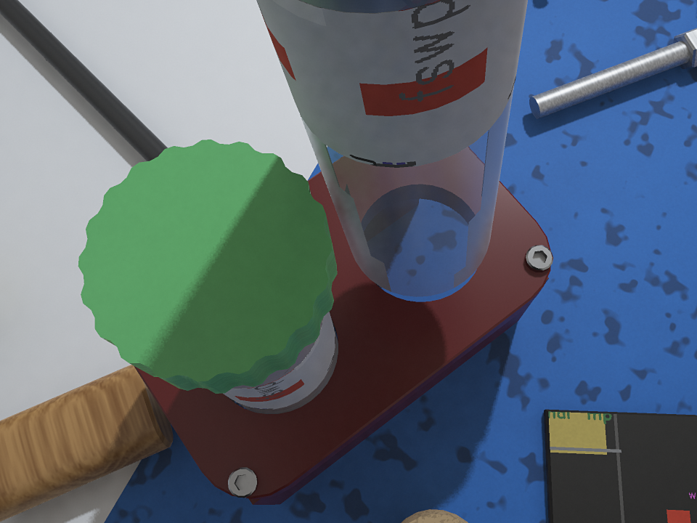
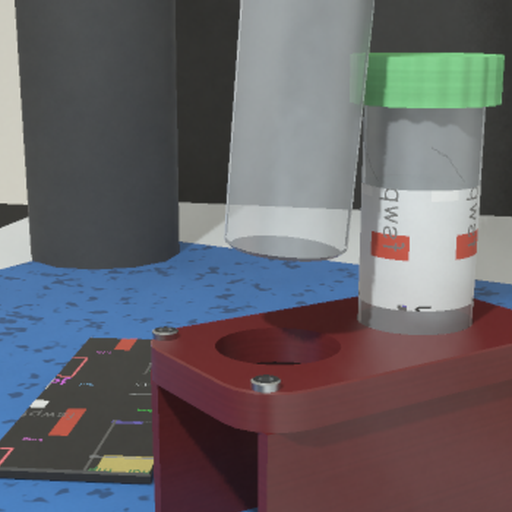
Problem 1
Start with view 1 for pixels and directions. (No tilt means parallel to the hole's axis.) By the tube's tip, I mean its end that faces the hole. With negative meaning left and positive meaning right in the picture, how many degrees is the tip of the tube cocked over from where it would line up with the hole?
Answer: 5°
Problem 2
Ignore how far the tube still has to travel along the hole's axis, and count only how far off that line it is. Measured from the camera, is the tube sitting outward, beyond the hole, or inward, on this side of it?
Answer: Inward
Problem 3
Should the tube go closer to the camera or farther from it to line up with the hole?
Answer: Farther
